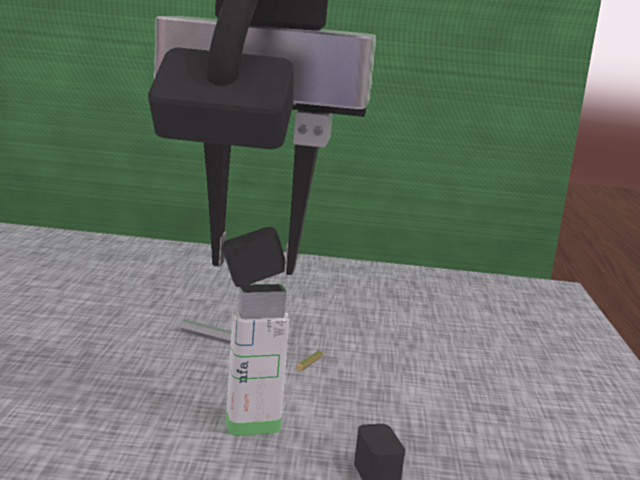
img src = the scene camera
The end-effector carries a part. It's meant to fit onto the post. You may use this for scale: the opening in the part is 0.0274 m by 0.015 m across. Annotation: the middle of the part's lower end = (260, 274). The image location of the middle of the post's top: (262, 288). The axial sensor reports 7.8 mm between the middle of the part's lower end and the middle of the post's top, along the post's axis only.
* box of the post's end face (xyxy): [238, 283, 287, 292]
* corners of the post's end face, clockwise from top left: (238, 284), (281, 283), (287, 291), (243, 292)
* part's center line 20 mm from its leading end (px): (250, 243)
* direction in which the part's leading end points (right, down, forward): [0.26, 0.91, 0.32]
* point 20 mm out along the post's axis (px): (265, 255)
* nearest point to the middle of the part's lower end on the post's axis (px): (263, 275)
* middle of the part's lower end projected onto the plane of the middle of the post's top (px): (259, 287)
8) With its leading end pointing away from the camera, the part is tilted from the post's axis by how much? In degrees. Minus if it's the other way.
1.6
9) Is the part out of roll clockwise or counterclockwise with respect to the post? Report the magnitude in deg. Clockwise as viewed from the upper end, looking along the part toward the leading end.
clockwise, 0.7 deg
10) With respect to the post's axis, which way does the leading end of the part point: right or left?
right
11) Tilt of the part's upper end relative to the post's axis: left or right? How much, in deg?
left, 20.1 deg
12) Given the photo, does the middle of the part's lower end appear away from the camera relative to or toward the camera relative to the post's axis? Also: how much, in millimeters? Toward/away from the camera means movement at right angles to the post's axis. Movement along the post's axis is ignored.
away, 1.1 mm
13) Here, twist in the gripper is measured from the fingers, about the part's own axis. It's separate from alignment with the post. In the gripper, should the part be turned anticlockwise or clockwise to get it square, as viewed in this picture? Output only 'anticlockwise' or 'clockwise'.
clockwise
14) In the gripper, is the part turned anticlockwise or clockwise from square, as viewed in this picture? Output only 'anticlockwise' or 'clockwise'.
anticlockwise
